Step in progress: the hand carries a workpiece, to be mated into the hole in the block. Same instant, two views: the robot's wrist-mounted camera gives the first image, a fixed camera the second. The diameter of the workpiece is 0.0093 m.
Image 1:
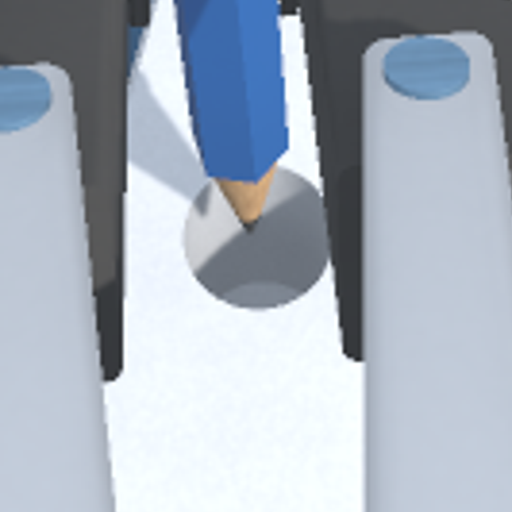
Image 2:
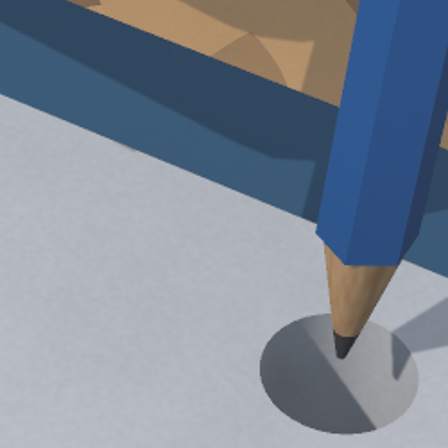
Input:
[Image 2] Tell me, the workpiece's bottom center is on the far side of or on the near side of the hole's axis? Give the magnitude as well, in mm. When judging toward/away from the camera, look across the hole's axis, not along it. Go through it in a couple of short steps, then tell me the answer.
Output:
Image 2: bottom at [341, 355], hole at [338, 372]
Image 1: bottom at [250, 228], hole at [258, 234]
Let g be the gap along the axis, d the offset away from image 2's camera, and s the offset to the right in image 2
s ≈ -0.1 mm
In image 2 it looks 1.7 mm out along the axis: 0.65 g + 0.76 d = 1.7
In image 1 it looks -0.8 mm across the axis (right is positive): -1.0 d - 0.06 s = -0.8
Solving: g = 1.7 mm, d = 0.8 mm
Final answer: 0.8 mm to the far side
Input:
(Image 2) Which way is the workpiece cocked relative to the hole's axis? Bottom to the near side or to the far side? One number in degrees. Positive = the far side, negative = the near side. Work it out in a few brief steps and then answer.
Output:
If it were straight, the workpiece would be seen about 41° from end-on
It's seen about 43° from end-on
Its upper end leans 43 - 41 = 2° to the far side, so its bottom points to the near side
Final answer: -2
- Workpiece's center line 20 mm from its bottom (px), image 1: [238, 120]
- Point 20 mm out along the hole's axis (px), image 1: [255, 127]
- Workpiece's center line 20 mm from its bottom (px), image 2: [372, 207]
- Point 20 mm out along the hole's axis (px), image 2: [367, 231]
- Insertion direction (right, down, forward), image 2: [0.05, 0.60, 0.80]
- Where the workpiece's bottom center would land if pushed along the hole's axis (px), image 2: [338, 366]
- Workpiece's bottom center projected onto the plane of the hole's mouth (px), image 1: [250, 236]
